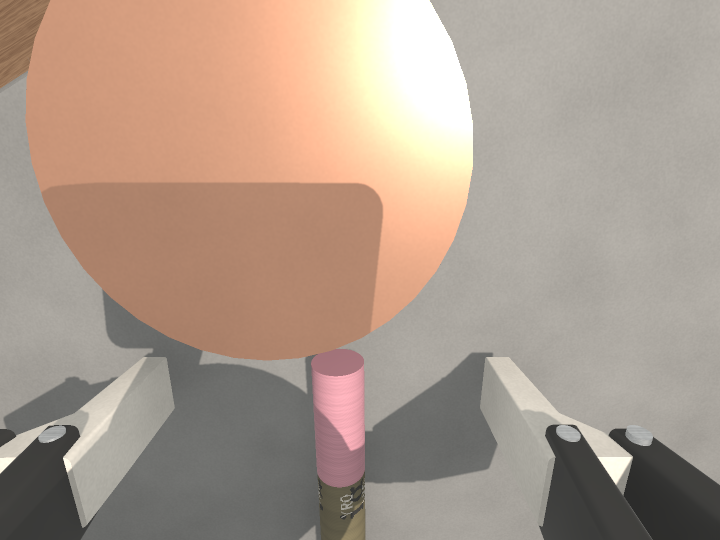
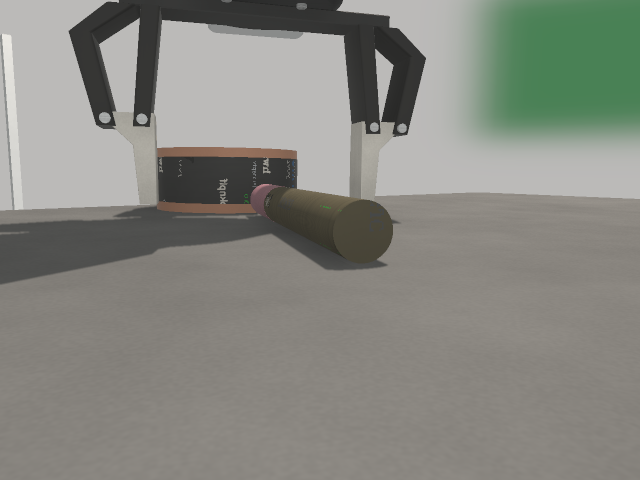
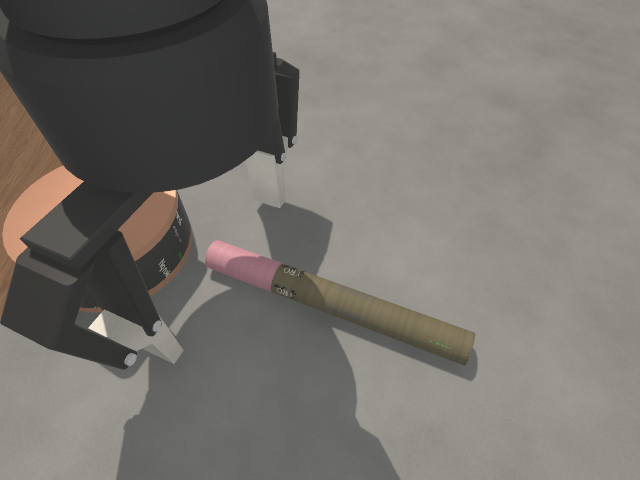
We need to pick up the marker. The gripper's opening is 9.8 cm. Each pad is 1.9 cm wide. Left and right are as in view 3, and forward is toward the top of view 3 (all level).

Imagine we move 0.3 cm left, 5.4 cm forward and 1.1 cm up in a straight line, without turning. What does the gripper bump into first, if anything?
The can
